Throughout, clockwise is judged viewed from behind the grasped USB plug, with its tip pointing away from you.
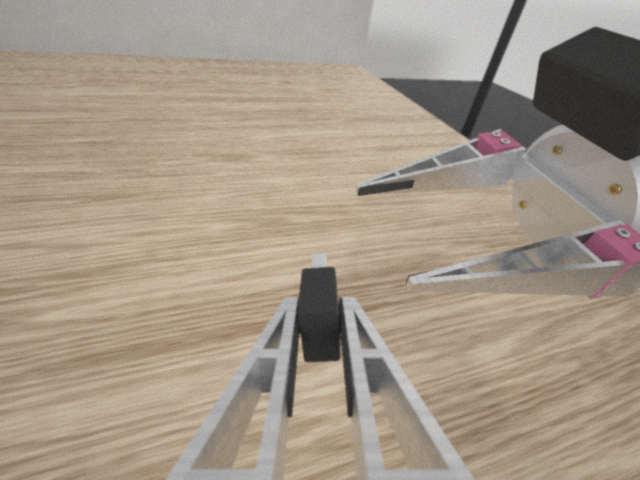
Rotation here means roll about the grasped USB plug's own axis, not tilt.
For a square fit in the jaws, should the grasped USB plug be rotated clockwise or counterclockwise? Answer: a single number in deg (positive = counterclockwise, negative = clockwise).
-4
